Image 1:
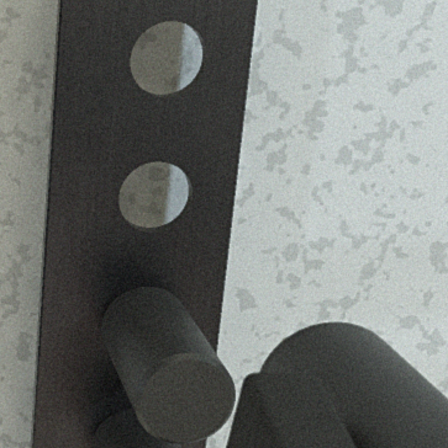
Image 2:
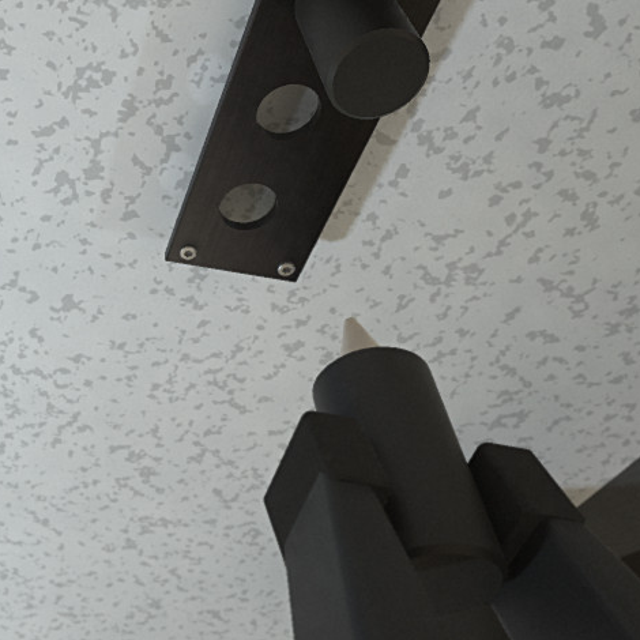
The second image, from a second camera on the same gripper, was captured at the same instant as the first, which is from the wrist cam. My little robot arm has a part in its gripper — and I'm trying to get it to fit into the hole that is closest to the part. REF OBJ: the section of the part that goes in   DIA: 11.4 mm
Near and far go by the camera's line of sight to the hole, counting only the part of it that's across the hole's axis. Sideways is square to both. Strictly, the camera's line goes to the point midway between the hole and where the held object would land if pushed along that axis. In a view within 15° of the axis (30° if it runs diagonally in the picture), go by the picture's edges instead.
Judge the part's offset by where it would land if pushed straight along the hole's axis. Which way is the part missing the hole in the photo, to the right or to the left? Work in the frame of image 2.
It's missing it to the left.
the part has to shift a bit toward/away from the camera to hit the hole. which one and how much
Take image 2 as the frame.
away, 2 mm
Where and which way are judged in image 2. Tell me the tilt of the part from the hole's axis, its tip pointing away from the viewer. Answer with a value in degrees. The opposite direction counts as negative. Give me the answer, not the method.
-1
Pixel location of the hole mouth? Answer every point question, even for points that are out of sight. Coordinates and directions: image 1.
x=155, y=197
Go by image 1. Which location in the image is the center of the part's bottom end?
x=287, y=343
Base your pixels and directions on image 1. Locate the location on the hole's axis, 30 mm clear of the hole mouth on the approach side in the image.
x=189, y=238
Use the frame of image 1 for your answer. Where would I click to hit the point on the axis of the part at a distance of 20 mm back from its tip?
x=336, y=399
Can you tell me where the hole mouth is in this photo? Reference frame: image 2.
x=288, y=113
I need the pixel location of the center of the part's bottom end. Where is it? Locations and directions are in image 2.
x=350, y=321
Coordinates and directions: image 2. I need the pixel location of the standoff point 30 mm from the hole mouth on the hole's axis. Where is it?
x=310, y=176
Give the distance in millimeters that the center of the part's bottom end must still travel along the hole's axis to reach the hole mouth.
82 mm
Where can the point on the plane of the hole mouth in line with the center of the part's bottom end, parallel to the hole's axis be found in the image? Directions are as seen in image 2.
x=280, y=109
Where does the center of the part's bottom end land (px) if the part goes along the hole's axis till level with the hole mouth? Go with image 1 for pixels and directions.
x=165, y=200
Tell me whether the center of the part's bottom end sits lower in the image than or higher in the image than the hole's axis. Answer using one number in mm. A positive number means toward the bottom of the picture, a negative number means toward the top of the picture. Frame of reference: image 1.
1
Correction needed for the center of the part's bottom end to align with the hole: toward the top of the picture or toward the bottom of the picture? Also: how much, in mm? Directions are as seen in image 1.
1 mm up
